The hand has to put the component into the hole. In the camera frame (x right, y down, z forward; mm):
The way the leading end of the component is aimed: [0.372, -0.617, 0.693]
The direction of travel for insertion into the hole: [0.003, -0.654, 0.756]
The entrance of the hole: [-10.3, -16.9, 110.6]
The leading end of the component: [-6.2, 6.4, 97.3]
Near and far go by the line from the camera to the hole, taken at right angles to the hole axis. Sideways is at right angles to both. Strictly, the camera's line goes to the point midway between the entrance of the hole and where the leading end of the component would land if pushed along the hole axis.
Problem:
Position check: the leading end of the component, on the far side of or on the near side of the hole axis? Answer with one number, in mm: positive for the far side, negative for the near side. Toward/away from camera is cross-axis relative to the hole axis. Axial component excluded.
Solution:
+8

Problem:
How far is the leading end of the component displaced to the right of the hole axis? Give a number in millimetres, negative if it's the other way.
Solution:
+5

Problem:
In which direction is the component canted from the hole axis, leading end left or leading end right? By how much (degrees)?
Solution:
Right, 21.3 degrees

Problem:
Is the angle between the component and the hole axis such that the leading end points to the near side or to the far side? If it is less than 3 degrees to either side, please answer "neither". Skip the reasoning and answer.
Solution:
Near side
